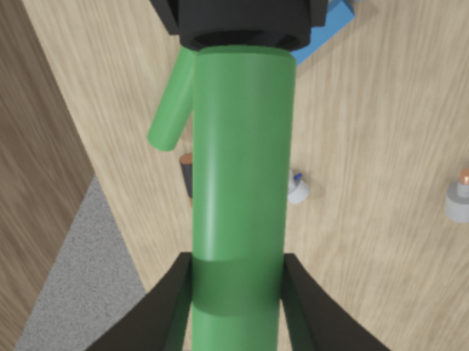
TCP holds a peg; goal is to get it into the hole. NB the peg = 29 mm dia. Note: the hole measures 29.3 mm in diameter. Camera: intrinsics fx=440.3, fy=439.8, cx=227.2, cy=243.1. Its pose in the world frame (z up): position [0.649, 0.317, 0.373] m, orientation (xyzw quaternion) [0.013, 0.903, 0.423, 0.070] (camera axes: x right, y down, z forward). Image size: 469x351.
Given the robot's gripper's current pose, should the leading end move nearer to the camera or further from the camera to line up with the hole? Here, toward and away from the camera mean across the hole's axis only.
further
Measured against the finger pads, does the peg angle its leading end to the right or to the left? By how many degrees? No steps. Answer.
1 deg right
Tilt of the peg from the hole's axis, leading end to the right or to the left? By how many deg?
1 deg right
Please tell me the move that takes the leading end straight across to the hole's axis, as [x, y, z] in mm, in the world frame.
[0.8, 3.2, -4.2]
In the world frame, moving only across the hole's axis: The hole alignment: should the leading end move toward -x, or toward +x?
+x
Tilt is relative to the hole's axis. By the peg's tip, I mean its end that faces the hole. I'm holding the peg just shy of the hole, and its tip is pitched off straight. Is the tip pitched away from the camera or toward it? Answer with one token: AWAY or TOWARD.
TOWARD
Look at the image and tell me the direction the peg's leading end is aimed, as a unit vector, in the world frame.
[-0.03, -0.83, -0.56]
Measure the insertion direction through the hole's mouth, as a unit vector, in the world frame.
[0.00, -0.79, -0.61]
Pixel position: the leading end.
[245, 52]
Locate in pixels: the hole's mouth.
[244, 43]
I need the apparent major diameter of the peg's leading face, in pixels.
89
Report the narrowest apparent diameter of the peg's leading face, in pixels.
12
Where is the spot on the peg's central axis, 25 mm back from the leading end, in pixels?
[242, 143]
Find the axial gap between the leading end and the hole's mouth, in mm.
3.4
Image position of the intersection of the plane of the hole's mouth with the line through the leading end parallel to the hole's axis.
[245, 39]
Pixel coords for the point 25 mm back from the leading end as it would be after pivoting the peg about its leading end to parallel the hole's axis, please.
[244, 144]
